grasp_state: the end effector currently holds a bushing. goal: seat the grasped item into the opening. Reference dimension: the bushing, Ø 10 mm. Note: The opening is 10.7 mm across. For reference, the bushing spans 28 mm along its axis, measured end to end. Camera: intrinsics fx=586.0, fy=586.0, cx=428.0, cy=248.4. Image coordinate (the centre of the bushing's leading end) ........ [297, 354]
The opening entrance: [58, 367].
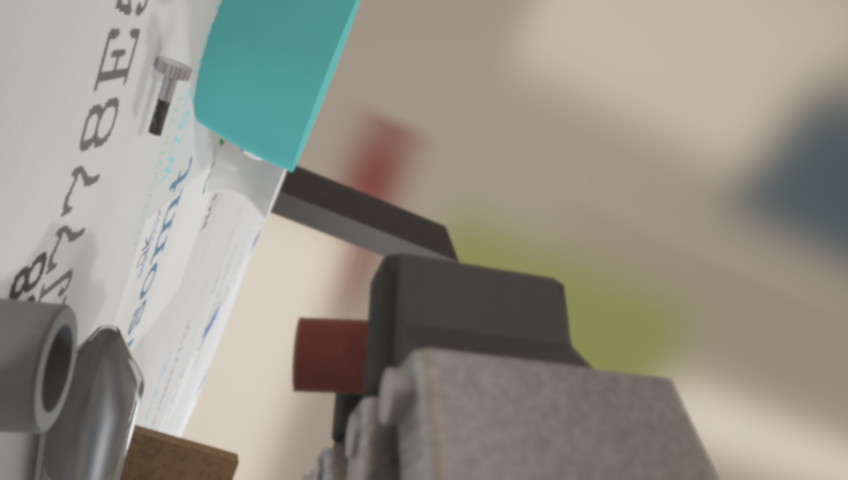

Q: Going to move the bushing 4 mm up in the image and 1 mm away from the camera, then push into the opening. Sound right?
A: No. That move goes the wrong way. Swing the bushing's rear end 2 degrees down in the image and 12 degrees away from the camera, pivoting on its tip. Move the bushing 4 mm down in the image and 1 mm away from the camera. Then push it straight in.

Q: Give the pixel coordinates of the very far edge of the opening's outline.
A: [70, 367]

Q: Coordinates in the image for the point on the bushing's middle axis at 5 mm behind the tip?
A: [334, 355]

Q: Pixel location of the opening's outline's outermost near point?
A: [44, 367]

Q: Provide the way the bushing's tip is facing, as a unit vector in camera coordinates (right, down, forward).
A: [-0.99, -0.05, -0.09]

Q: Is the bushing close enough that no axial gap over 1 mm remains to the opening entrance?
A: no

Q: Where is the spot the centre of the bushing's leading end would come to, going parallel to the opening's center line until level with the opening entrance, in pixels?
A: [62, 335]

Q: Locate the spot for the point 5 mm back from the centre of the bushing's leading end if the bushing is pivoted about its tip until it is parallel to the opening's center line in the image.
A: [334, 356]
